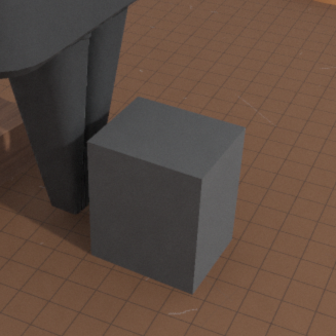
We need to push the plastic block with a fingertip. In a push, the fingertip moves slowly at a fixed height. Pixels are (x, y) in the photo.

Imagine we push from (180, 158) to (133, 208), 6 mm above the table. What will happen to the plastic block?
It slides, and turns counterclockwise by about 35° (seen from above).
